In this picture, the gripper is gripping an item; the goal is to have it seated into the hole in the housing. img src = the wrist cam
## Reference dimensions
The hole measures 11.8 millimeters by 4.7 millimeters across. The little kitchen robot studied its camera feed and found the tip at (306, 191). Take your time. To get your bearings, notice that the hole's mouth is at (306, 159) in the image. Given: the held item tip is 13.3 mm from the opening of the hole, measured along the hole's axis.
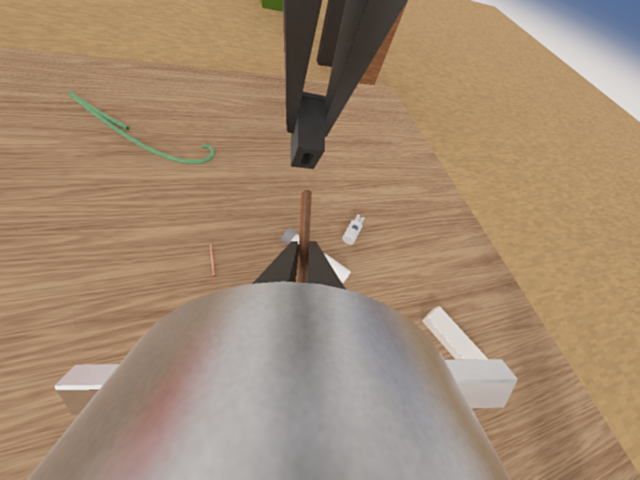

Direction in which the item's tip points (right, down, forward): [0.05, -1.00, -0.05]

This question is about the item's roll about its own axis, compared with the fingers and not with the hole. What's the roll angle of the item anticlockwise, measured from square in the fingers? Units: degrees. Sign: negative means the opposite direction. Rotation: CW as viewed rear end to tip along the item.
-11.1

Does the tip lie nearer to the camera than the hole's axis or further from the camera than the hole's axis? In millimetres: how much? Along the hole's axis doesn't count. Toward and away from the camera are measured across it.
Further, 5.2 mm

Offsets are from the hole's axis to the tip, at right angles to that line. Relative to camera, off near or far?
Far
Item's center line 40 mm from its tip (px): (302, 275)
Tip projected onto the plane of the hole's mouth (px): (306, 164)

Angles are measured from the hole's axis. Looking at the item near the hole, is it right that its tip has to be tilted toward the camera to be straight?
No

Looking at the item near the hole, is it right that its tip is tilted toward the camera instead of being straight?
Yes

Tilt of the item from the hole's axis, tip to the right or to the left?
Right

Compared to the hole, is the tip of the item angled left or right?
Right.
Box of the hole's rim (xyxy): [299, 153, 313, 165]
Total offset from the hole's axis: 5.2 mm
